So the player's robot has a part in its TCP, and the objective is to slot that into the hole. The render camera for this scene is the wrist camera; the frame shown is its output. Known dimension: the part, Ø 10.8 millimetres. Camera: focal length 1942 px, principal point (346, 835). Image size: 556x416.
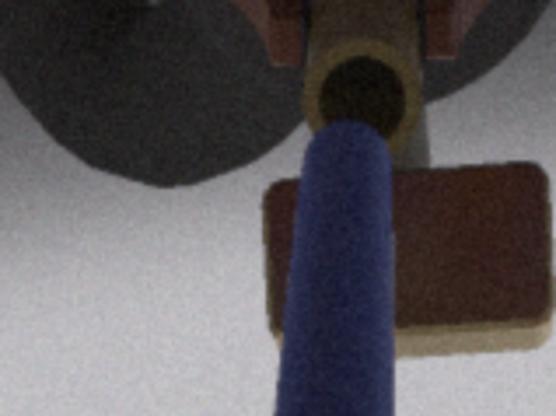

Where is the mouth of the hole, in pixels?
(362, 102)

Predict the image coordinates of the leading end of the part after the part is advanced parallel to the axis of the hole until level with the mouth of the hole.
(349, 103)

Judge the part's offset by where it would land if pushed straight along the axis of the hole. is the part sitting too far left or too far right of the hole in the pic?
too far left

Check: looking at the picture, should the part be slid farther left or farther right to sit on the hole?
Farther right

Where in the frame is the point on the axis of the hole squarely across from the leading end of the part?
(360, 165)

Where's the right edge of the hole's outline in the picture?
(406, 102)

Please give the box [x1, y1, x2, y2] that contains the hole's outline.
[318, 56, 406, 147]

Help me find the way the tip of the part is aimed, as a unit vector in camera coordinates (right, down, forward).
[0.01, -0.57, 0.82]

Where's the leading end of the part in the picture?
(346, 166)

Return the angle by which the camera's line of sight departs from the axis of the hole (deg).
14°

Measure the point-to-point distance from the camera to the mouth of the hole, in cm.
27.5 cm

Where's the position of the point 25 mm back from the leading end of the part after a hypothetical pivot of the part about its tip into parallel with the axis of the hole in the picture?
(343, 232)

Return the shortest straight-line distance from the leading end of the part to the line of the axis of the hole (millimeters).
1.7 mm
